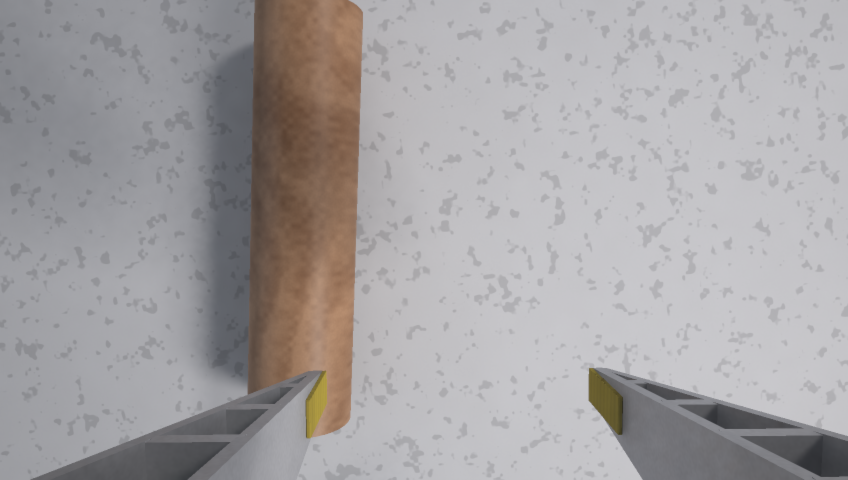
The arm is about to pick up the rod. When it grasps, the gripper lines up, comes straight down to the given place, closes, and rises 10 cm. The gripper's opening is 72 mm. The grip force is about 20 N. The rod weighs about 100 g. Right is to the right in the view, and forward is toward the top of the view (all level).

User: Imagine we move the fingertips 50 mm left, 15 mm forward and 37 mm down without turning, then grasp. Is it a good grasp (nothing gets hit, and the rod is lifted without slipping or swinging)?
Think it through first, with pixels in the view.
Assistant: Open fingertips: [200, 305] and [409, 303]
Their height above the table: 35 mm
Way in: clear.
The fingers overlap it by 3 mm from their tips.
They meet a corner or a slope.
That's too steep for friction to hold.
Answer: No.
